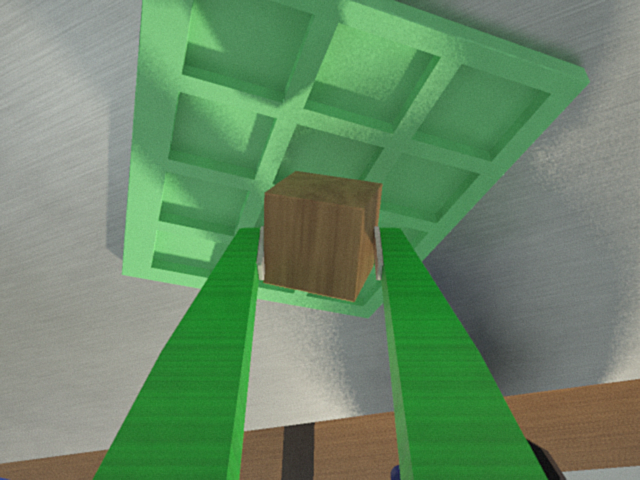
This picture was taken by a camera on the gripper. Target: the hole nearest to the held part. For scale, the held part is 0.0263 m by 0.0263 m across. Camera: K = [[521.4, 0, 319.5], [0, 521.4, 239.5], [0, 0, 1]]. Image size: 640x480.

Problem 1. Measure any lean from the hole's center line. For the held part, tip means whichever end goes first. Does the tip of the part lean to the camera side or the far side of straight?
It leans to the far side, by 33°.
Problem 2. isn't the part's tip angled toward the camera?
no
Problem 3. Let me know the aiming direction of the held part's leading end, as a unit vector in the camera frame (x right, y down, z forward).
[0.31, -0.36, 0.88]
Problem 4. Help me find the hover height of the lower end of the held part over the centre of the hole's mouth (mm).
18.7
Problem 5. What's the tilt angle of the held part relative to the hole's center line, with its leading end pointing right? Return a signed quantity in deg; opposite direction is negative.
+17
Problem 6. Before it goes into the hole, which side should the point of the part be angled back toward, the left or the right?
It should be angled back toward the left.
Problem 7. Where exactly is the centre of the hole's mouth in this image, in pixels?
(325, 166)
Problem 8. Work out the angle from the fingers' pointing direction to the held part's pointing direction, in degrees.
28
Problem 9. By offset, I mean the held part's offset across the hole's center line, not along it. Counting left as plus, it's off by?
-3.0 mm
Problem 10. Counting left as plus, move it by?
3.0 mm
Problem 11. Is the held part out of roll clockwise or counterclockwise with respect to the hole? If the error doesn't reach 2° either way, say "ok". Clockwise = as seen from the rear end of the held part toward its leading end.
Counterclockwise
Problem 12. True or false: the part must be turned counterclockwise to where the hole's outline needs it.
False
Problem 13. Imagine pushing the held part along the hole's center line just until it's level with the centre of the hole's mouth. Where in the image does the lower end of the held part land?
(335, 172)
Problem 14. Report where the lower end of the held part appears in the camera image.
(335, 218)
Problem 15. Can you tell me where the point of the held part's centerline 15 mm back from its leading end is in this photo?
(320, 236)
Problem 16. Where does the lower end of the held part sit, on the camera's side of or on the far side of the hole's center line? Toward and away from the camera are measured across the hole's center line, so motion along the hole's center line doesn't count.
Far side
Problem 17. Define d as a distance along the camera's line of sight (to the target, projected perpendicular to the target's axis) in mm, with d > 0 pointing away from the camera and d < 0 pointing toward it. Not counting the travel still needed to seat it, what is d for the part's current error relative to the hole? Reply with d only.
2.8
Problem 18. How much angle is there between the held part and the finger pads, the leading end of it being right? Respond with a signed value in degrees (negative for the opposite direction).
+18
